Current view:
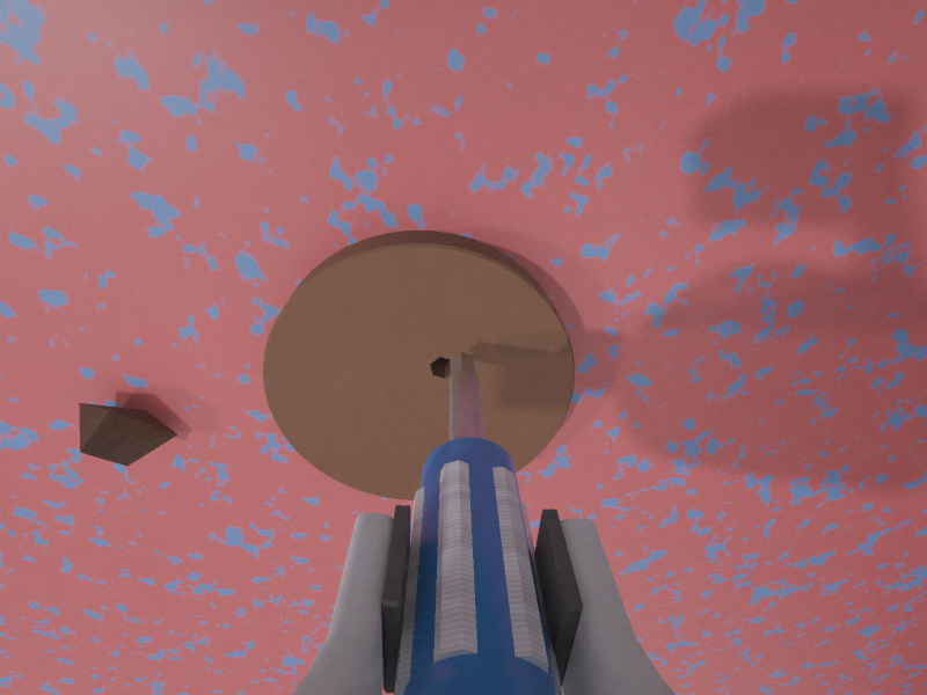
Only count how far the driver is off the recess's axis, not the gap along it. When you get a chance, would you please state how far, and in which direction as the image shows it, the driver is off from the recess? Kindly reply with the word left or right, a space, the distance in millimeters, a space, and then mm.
right 5.9 mm

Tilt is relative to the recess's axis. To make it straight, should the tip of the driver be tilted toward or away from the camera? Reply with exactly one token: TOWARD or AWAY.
TOWARD

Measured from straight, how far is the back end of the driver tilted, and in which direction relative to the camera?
4°, toward the camera

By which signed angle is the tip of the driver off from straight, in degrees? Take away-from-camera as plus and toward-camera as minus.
+4°

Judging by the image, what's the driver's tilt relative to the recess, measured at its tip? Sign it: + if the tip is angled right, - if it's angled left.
2°

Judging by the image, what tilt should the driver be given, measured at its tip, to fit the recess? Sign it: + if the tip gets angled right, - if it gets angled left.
-2°

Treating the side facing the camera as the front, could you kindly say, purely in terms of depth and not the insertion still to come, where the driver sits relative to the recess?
In front of it
